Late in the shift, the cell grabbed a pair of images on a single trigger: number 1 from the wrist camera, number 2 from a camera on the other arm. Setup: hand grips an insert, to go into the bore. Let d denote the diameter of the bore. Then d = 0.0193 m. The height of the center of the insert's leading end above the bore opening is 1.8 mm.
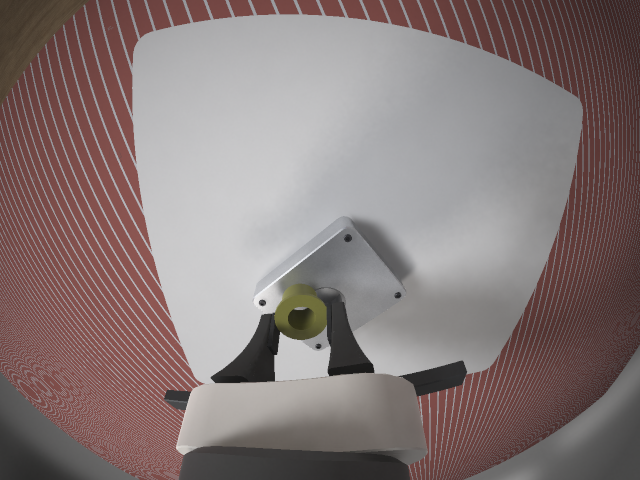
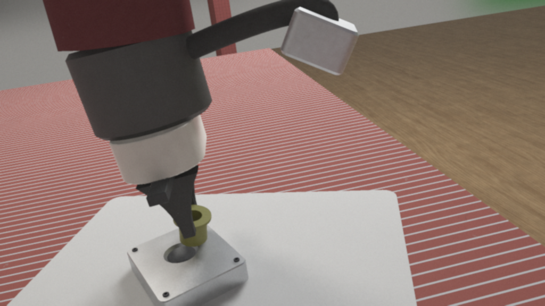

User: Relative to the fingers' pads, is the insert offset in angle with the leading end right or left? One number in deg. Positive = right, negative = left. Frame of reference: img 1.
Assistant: -10
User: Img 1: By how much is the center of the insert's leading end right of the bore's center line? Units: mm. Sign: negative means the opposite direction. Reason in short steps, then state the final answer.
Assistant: Leading end at (299, 299), bore at (325, 304)
Gap along the axis ≈ 1.8 mm
Pushed straight in, it lands at (299, 297)
Its miss has a component of 24.9 px left
Scale that way ≈ 1.83 px/mm
Offset = 24.9 / 1.83 = 13.6 mm
So: -13.6
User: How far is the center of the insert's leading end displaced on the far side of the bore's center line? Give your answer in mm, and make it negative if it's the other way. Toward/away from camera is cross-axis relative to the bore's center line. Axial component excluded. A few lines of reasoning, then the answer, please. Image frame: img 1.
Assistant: Img 1: leading end at (299, 299), bore at (325, 304)
Img 2: leading end at (193, 237), bore at (180, 252)
Let g be the gap along the axis, d the offset away from img 1's camera, and s the offset to the right in img 1
s ≈ -13.6 mm
In img 1 it looks -3.9 mm out along the axis: 0.64 g + 0.77 d + 0.05 s = -3.9
In img 2 it looks 10.5 mm across the axis (right is positive): -0.92 d - 0.4 s = 10.5
Solving: g = 1.6 mm, d = -5.5 mm
So: -5.5
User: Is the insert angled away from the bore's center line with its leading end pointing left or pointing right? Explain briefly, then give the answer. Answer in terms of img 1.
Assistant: Leading end at (299, 299)
10 mm back along its center line: (300, 309)
If it were straight, that would be at (299, 311)
The difference has a component of 1.3 px right
At about 1.98 px/mm, that's 1.3 / 1.98 = 0.7 mm
Its tail end leans asin(0.7 / 10) = 4° that way, so its leading end points left
So: Left
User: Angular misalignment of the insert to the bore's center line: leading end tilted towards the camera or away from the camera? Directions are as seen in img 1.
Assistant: Away
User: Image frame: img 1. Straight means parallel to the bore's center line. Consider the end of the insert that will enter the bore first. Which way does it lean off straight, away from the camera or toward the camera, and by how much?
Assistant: Away from the camera, 9°
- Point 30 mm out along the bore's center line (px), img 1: (329, 344)
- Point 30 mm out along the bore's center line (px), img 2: (171, 213)
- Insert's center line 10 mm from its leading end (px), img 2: (192, 226)
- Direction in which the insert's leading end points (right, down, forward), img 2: [-0.03, 0.88, 0.47]
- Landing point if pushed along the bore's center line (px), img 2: (194, 240)
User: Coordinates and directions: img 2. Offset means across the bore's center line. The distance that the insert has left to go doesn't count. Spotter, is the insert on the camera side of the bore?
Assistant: No
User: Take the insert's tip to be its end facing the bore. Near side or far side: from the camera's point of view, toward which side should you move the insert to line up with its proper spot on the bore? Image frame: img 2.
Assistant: Near side
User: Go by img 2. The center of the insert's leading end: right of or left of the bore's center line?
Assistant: Right
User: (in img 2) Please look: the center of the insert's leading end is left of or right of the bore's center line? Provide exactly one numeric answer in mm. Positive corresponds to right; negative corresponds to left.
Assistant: 10.3
